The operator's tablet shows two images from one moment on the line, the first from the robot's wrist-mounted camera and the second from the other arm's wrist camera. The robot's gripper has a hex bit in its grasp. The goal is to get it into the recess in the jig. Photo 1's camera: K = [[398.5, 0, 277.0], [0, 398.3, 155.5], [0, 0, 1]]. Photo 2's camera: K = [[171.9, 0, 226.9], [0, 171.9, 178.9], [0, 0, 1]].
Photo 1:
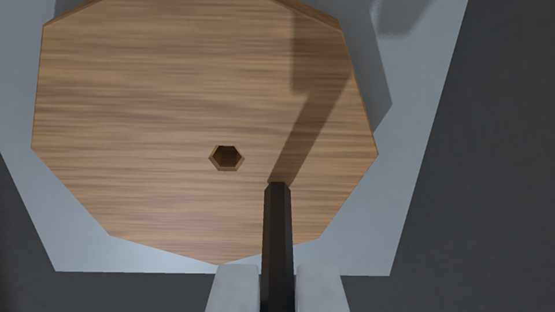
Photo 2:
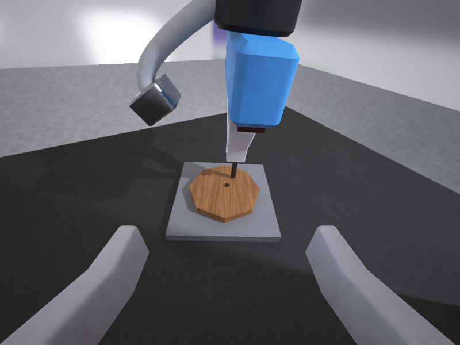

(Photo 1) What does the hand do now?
Move the hex bit 13.4 mm left and 7.7 mm to the near side. Then push it straight in.
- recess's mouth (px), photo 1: (226, 158)
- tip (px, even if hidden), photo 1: (277, 189)
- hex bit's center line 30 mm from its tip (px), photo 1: (277, 290)
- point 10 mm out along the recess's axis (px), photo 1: (222, 184)
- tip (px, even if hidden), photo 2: (232, 176)
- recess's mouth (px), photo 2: (226, 184)
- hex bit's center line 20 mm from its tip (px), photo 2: (234, 164)
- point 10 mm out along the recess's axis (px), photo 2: (226, 178)
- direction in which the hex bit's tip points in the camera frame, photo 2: [-0.09, 0.71, 0.69]
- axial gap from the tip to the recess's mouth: 1.2 mm
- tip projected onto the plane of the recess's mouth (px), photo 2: (232, 177)
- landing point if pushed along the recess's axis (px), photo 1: (277, 186)
